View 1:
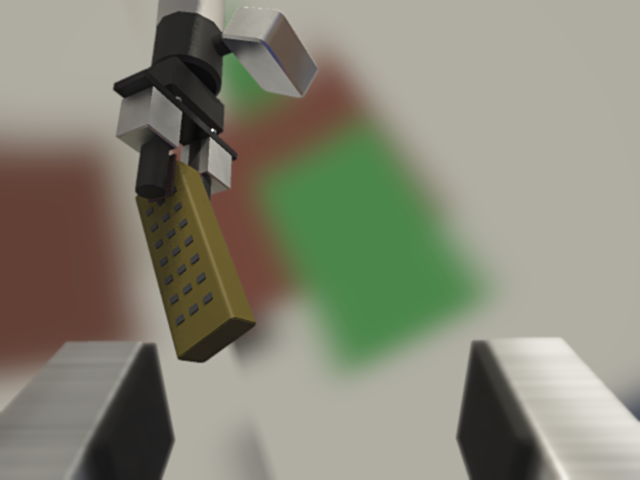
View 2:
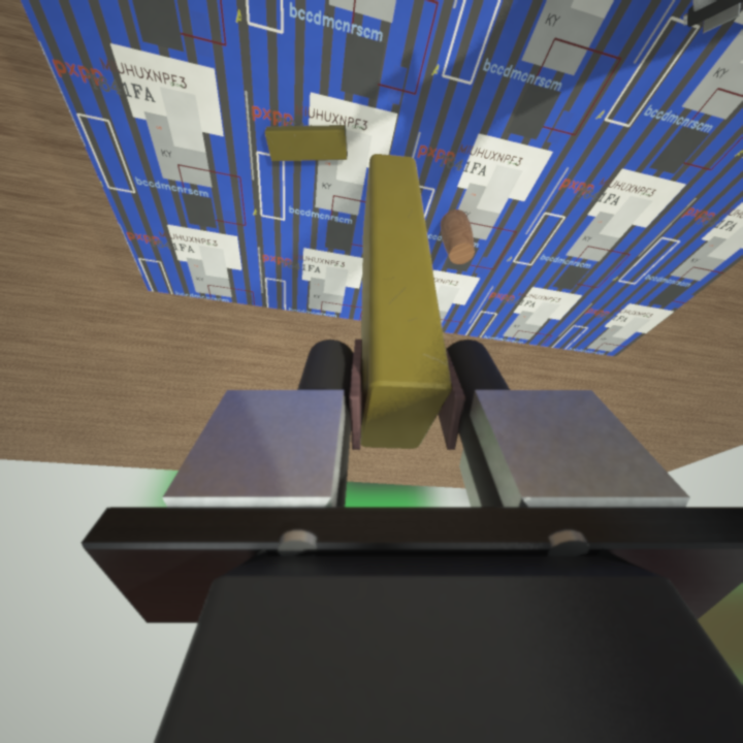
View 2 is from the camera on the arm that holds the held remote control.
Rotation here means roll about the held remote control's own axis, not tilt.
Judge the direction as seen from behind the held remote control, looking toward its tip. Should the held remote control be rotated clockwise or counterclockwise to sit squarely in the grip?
counterclockwise
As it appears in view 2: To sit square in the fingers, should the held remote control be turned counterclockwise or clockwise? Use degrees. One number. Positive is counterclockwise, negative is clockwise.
6
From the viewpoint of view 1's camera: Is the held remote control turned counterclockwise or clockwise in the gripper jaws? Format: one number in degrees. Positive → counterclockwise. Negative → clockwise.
6
